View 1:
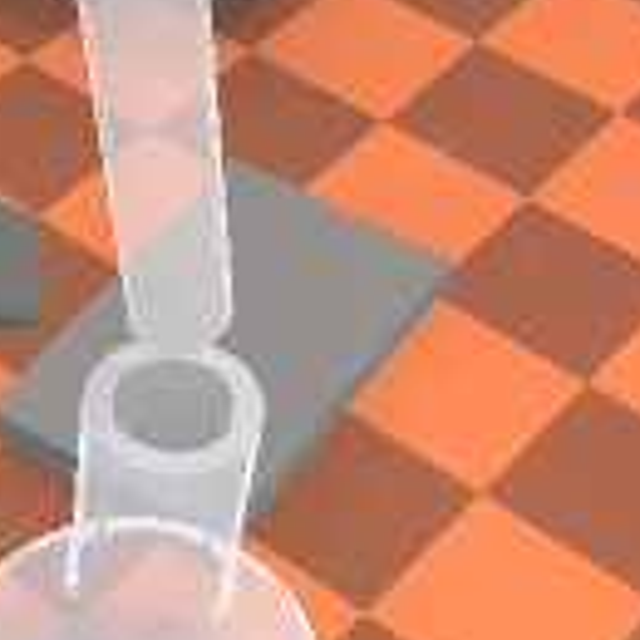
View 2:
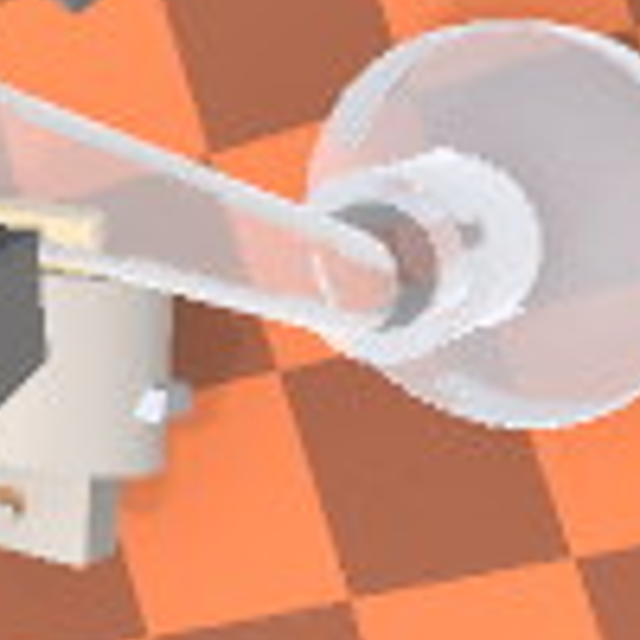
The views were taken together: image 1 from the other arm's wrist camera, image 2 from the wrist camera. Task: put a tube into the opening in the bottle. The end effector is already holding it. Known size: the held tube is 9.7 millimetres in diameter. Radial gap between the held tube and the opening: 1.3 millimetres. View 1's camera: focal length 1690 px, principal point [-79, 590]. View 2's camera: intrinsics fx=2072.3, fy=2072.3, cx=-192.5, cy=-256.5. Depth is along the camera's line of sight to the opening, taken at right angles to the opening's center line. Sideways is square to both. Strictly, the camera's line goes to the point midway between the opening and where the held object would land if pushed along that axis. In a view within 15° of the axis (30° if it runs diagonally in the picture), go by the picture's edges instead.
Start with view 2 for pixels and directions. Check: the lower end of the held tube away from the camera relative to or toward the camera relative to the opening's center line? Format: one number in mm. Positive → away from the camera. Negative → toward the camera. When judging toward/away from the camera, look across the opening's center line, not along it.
-0.8
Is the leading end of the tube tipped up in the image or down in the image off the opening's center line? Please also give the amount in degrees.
Down, 11 deg
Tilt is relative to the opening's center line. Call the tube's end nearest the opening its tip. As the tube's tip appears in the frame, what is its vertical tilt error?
Tip tilted down
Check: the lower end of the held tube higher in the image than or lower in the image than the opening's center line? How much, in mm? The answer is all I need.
Lower, 0.4 mm
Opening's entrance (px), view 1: [173, 404]
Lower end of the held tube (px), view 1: [180, 312]
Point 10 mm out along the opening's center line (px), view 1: [183, 335]
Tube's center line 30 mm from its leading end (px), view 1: [153, 79]
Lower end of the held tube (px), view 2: [345, 281]
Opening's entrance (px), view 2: [373, 266]
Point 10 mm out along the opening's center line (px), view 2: [342, 277]
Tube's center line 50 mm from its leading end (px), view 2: [137, 212]
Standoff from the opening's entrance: 12.1 mm
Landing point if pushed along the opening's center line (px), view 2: [383, 268]
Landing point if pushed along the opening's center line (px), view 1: [169, 397]
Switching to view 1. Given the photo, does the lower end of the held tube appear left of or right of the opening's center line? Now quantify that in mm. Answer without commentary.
Left, 0.5 mm
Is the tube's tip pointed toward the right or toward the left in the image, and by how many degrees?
Toward the right, 9°
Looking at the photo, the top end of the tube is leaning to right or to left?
left
